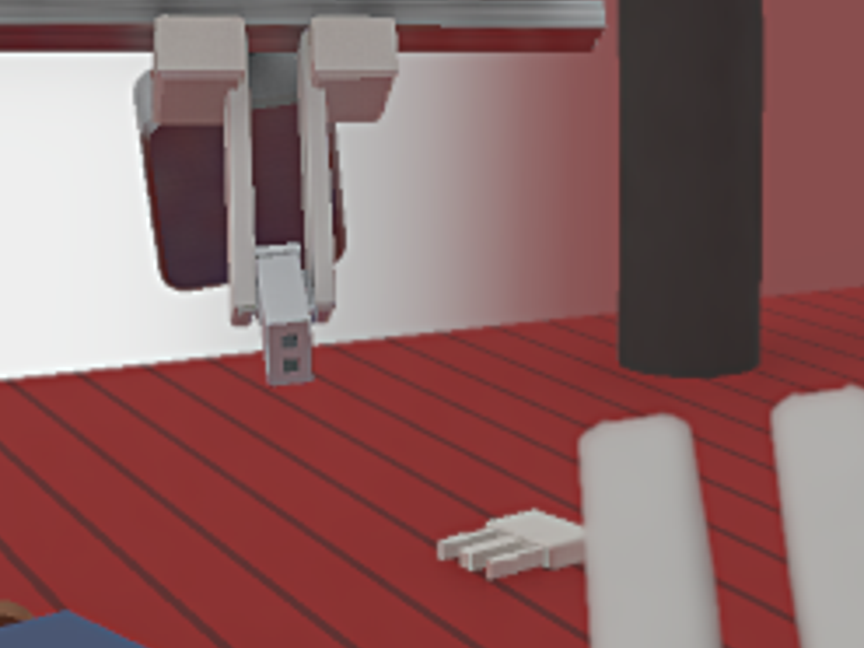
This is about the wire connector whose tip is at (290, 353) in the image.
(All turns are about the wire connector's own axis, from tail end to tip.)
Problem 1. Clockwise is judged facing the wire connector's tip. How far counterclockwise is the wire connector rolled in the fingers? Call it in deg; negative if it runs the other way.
5
